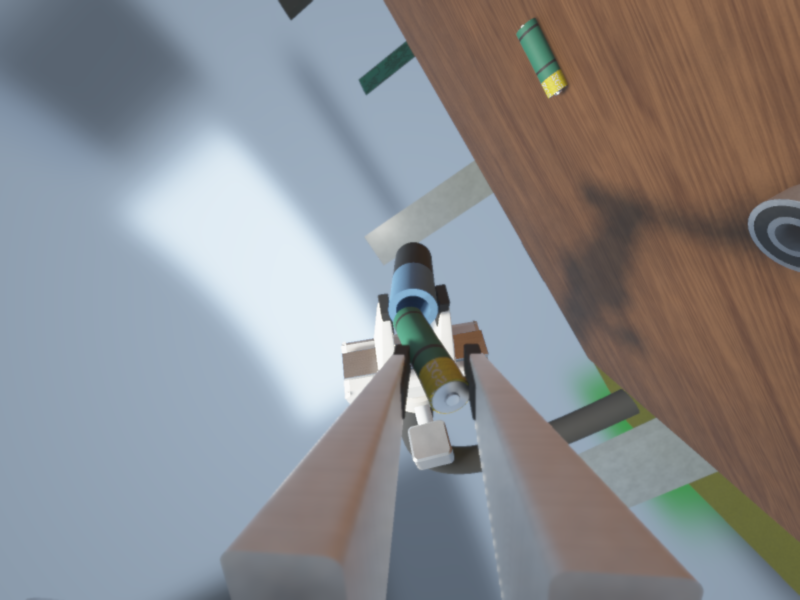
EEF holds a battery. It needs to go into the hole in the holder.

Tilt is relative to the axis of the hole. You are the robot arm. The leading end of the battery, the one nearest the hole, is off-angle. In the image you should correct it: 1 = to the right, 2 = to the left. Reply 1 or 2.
1

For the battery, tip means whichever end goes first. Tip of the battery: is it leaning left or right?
Left.

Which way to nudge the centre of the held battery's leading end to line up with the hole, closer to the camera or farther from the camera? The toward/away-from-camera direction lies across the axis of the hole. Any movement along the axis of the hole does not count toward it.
Farther

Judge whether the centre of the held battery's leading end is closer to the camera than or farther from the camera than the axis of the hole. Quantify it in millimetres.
Closer, 3 mm

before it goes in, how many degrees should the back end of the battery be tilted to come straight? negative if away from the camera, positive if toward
-4°

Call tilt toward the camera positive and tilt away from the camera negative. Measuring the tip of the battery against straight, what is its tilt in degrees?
-4°

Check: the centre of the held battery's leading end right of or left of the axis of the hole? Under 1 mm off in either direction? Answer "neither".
Left

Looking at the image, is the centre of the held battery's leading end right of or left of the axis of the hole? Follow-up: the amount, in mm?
Left, 2 mm

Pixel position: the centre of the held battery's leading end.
(408, 320)

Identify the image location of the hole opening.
(413, 310)

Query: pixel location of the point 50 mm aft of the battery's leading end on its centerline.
(451, 397)

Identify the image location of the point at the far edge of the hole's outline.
(412, 324)

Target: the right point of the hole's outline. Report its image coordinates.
(430, 310)

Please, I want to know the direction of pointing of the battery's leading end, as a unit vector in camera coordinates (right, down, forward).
[-0.25, -0.43, 0.87]

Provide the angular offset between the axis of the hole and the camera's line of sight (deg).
33°

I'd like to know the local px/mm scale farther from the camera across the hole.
1.7

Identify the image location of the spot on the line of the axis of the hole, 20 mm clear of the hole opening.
(412, 335)

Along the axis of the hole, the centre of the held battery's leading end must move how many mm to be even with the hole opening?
12 mm

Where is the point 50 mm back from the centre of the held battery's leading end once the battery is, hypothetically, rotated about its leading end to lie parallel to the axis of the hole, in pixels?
(405, 409)

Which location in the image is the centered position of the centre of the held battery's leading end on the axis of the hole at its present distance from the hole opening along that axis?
(412, 325)

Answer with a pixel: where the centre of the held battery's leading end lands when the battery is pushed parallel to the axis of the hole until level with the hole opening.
(408, 305)
